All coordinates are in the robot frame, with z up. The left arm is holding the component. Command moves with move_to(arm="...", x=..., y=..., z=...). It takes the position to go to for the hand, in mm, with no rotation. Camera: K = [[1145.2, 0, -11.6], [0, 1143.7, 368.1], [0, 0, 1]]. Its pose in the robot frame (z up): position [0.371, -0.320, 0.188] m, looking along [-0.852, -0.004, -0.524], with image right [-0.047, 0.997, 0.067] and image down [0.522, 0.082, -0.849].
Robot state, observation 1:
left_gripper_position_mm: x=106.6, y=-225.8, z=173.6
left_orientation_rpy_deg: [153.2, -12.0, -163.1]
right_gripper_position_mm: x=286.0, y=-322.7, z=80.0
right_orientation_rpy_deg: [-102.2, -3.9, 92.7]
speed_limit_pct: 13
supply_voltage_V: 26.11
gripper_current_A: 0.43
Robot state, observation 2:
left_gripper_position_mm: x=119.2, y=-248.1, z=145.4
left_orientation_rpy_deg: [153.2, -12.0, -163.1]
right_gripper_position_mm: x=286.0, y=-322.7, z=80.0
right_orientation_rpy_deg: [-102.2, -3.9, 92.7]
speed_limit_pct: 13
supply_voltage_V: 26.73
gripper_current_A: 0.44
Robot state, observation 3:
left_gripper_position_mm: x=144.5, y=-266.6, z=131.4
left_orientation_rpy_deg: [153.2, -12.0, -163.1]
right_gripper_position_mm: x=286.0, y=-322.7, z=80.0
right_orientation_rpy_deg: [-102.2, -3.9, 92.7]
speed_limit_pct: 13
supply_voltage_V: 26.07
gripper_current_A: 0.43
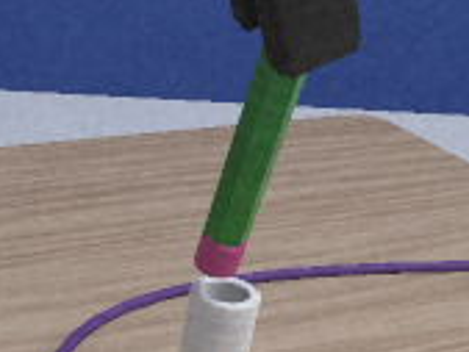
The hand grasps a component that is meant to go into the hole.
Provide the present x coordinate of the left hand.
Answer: 144.5 mm
